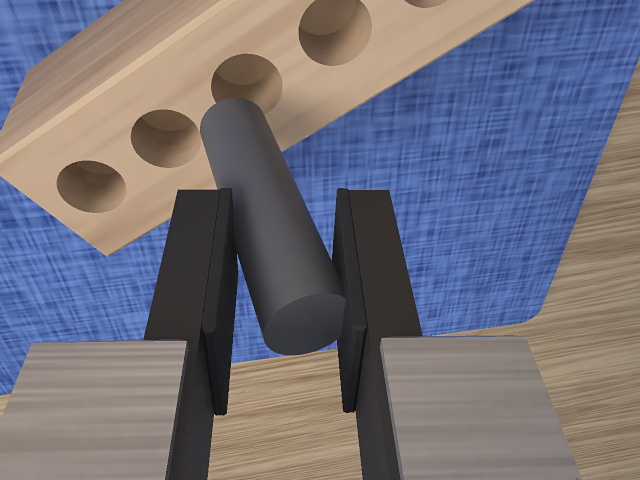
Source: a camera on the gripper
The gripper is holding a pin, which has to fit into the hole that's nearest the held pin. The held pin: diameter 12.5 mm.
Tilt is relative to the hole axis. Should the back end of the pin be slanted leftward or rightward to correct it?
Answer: It should be slanted leftward.
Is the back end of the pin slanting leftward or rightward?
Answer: It slants rightward.
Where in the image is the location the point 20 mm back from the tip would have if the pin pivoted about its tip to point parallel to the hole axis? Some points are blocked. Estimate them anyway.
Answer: [239, 193]
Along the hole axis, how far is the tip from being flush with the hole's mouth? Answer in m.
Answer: 0.0073 m
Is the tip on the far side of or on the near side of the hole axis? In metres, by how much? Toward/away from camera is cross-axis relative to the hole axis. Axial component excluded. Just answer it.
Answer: 0.0040 m to the far side
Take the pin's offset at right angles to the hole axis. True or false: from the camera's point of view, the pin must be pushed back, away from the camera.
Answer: False
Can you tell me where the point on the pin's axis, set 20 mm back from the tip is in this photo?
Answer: [258, 193]
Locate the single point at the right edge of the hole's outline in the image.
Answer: [282, 84]
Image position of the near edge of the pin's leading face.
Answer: [229, 98]
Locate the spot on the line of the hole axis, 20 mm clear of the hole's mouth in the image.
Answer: [255, 145]
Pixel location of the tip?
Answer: [233, 127]
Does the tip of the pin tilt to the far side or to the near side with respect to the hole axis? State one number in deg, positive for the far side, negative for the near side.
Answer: -2.0
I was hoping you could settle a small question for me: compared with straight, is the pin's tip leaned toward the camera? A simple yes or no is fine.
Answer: Yes
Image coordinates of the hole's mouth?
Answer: [247, 87]
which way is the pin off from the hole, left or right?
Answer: left
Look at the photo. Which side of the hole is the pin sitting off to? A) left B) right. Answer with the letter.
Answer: A
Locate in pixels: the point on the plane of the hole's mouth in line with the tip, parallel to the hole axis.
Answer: [231, 107]
